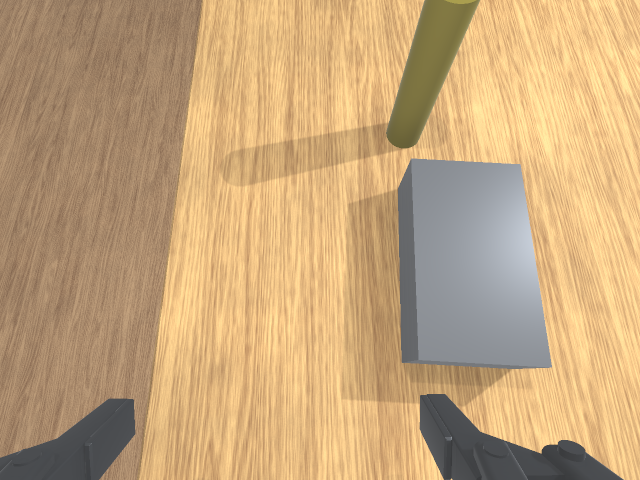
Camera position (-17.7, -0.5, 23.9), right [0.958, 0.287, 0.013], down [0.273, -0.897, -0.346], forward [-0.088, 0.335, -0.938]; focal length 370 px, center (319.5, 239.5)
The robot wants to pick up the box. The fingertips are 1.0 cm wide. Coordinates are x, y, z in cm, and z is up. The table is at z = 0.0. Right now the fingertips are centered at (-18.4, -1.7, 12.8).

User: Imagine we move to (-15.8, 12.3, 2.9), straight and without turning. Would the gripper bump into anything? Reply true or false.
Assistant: true

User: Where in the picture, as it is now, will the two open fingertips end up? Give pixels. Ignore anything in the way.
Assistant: (341, 181) and (460, 181)
